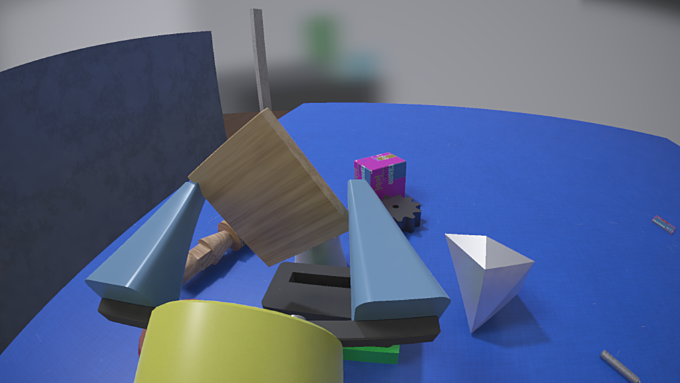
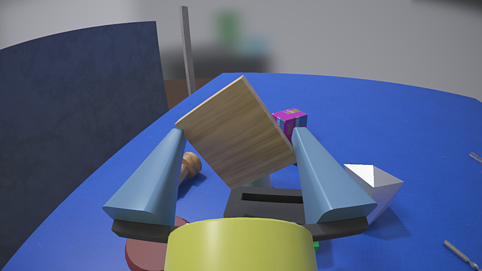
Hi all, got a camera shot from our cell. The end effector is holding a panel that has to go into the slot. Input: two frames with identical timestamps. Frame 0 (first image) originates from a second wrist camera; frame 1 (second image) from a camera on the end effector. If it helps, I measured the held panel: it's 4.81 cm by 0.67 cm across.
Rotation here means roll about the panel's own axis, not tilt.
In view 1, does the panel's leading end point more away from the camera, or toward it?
away

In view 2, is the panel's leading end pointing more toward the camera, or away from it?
away

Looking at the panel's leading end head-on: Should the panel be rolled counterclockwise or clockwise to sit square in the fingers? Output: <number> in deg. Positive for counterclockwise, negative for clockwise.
-13

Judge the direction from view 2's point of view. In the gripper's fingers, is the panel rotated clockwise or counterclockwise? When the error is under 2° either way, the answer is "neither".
clockwise
